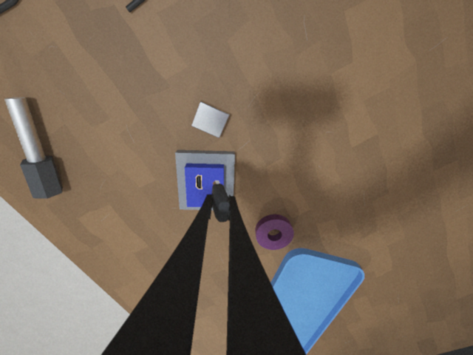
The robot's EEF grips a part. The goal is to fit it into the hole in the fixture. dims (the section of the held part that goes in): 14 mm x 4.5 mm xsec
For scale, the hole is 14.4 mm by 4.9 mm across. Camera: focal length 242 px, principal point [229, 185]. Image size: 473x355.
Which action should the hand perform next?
Swing the part's tail end 13° to the left, pivoting on its tip. Twist it 3° anticlockwise, as seen from its tail end. Shift the part 14.6 mm to the left and 26.5 mm further from the camera. Then push it straight in.

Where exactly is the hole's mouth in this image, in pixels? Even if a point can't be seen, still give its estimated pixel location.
[198, 182]

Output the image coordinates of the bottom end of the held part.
[215, 188]

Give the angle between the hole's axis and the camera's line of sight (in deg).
27

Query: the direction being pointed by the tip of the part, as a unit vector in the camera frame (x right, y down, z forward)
[-0.22, -0.45, 0.86]

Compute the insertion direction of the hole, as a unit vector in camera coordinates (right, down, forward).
[0.01, -0.44, 0.90]

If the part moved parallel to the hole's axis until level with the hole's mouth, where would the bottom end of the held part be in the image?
[218, 161]

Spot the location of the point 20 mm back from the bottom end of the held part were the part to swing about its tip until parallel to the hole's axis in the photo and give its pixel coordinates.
[213, 202]

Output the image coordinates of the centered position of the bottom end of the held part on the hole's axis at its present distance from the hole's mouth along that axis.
[189, 214]
